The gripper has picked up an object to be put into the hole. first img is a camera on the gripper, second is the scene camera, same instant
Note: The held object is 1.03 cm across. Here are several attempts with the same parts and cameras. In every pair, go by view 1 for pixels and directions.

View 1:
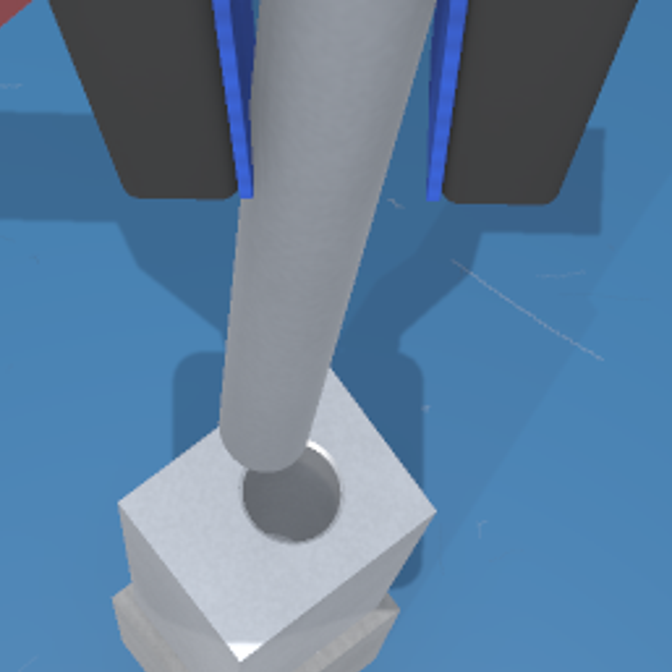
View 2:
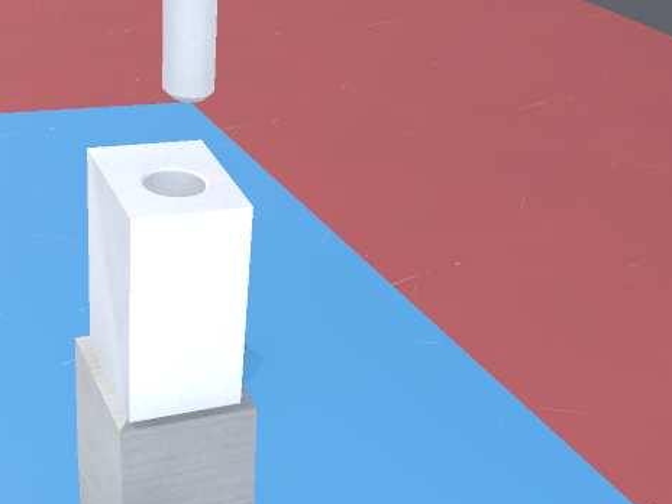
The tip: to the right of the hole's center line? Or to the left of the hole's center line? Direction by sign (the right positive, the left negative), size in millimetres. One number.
-5
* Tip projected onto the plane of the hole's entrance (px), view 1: (255, 485)

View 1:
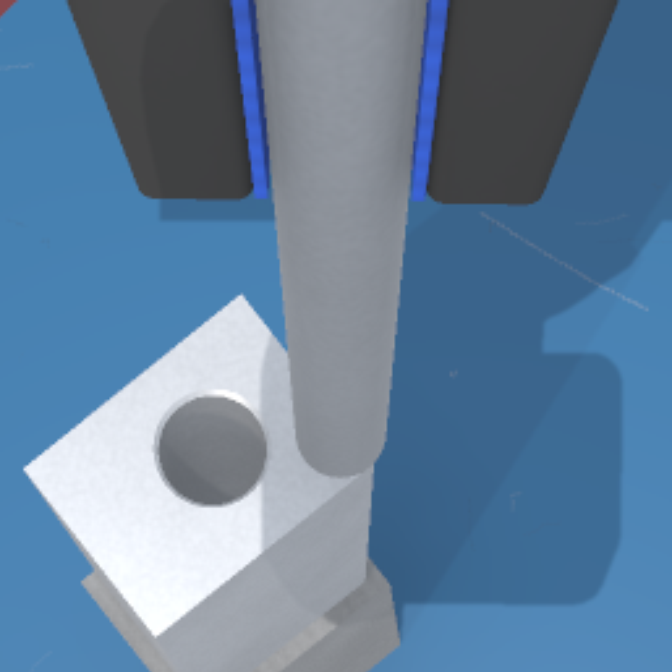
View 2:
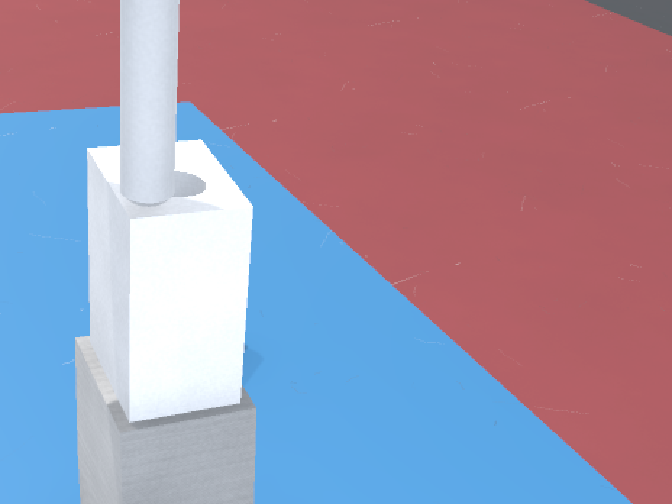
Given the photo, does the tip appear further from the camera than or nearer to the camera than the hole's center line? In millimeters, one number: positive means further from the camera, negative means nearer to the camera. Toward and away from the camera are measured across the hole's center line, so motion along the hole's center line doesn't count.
-2
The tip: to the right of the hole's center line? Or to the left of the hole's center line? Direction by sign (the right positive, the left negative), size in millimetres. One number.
15
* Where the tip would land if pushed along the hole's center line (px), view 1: (340, 448)

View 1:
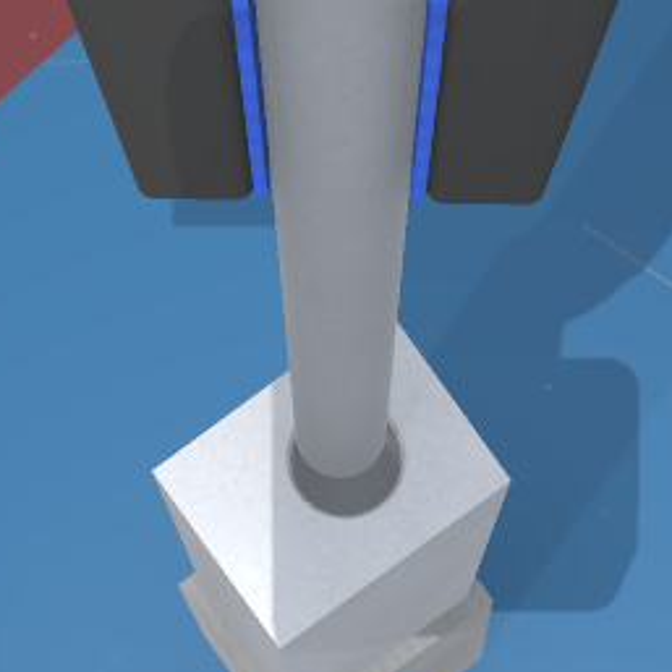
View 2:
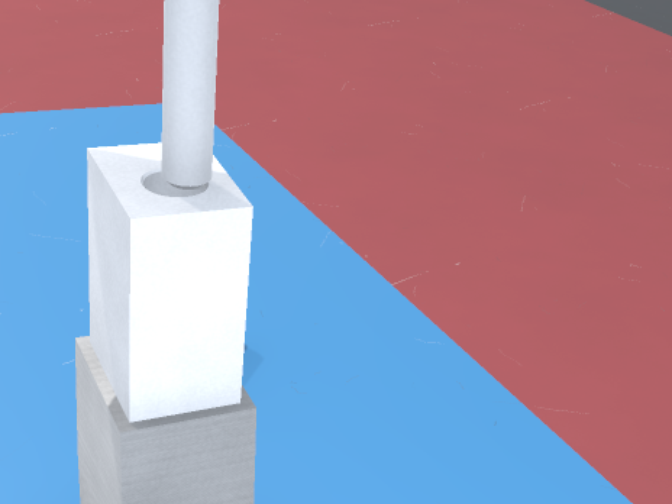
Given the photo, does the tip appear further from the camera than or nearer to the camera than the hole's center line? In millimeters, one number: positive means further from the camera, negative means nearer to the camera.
2
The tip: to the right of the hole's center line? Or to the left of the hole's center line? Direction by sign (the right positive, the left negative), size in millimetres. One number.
-1
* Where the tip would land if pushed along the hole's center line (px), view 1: (340, 438)
